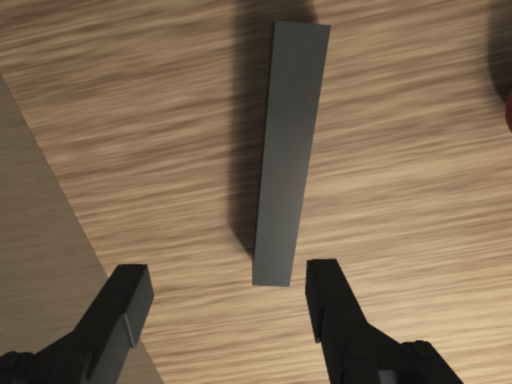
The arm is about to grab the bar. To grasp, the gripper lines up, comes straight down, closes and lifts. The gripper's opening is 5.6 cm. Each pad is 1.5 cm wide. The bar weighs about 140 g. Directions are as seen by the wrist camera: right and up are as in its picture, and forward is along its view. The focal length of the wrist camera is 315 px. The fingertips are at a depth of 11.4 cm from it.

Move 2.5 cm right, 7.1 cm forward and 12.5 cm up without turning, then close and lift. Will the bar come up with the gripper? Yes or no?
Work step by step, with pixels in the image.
Open fingertips: (233, 34) and (328, 31)
Their height above the table: 0.9 cm
Way in: clear.
The fingers overlap it by 2.1 cm from their tips.
Width at the pads: 2.9 cm
Once gripped, the pads press on it head-on.
Weight: about 140 g
Center of mass: (281, 171), 8.7 cm horizontally from the middle of where it's gripped
The pads can hold that.
Answer: Yes

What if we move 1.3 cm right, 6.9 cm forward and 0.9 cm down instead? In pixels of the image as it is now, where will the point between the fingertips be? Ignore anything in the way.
(260, 261)

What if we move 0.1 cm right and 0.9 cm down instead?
(232, 303)

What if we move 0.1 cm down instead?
(228, 281)
